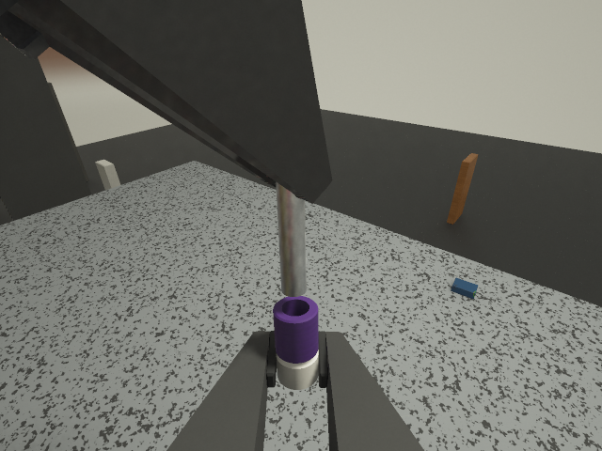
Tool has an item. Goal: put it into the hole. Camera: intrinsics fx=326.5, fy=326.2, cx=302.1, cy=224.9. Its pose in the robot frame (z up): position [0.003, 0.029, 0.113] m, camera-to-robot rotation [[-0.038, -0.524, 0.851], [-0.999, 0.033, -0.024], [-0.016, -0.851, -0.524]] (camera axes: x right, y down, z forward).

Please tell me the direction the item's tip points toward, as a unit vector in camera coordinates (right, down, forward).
[0.02, 0.93, 0.37]

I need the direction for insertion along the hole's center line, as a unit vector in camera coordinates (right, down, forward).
[0.02, 0.93, 0.37]

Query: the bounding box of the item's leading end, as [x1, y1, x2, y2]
[281, 283, 306, 297]

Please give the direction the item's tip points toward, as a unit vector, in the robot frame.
[-0.18, 0.00, -0.98]

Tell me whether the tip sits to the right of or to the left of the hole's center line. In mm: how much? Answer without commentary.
Left, 0.2 mm

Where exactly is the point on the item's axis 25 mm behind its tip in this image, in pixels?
x=290, y=195

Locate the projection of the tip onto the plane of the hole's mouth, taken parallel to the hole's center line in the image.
x=294, y=306

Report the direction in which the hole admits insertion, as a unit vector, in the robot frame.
[-0.17, 0.00, -0.98]

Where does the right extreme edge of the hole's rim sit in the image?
x=309, y=306

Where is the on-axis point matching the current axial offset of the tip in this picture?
x=294, y=290

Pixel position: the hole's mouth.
x=295, y=307

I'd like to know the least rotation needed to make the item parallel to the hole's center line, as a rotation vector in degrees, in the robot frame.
[0, 0, 0]

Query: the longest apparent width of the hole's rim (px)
28 px

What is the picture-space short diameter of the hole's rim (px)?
17 px

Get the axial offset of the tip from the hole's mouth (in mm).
5.1 mm

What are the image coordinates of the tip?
x=293, y=289

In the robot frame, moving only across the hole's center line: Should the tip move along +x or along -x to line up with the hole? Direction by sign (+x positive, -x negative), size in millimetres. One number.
-0.3

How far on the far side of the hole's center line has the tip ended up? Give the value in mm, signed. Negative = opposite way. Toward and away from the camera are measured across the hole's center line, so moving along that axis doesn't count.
0.3
